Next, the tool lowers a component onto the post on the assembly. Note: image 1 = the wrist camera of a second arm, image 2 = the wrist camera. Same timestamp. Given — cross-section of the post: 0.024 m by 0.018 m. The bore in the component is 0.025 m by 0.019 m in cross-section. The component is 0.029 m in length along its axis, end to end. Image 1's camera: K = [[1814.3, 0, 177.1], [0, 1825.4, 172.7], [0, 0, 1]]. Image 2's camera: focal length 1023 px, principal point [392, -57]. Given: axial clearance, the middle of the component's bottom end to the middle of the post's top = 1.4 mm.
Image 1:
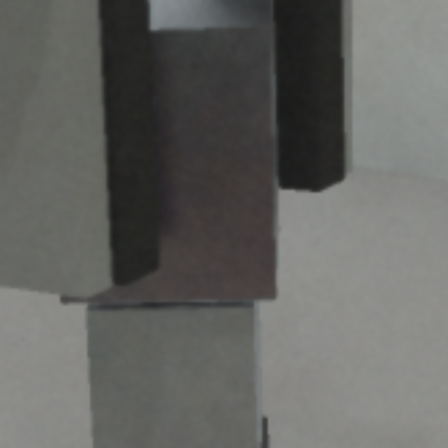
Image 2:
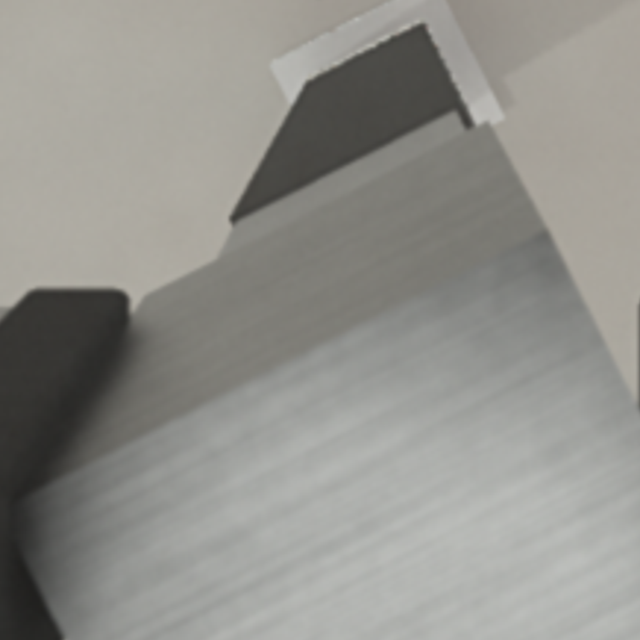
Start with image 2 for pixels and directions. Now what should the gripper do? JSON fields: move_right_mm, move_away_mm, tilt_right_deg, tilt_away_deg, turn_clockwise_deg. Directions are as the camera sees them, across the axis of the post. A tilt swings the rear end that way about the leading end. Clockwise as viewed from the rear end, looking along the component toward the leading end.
{"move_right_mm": 0.2, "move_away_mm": -0.2, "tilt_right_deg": 0, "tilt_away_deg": 0, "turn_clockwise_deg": 0}
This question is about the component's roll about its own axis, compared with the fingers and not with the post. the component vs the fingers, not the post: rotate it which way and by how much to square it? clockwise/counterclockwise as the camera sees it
clockwise, 27.3°
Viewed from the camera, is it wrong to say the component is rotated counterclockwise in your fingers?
No
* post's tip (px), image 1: [176, 277]
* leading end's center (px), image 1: [176, 266]
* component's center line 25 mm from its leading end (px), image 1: [168, 45]
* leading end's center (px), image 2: [385, 342]
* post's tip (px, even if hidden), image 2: [387, 332]
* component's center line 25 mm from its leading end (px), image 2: [384, 537]
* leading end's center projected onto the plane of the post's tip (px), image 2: [385, 335]
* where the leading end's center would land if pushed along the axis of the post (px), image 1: [177, 278]
